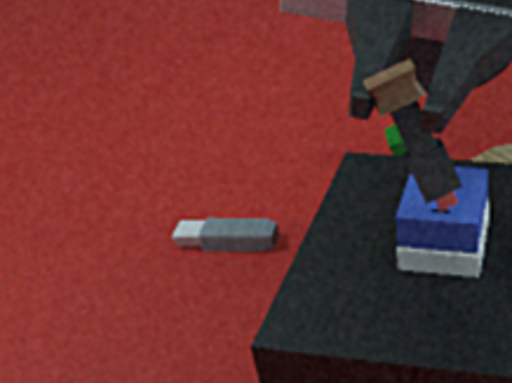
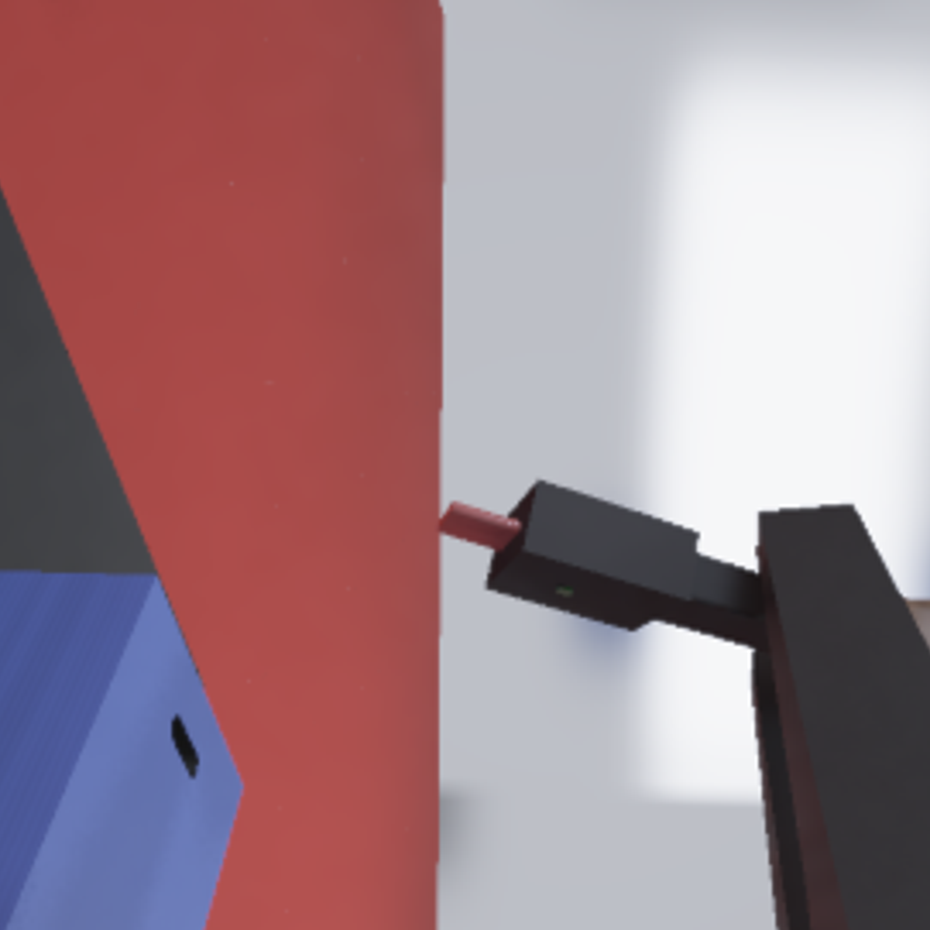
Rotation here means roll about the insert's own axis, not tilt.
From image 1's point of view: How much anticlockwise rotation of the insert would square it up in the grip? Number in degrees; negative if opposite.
-24
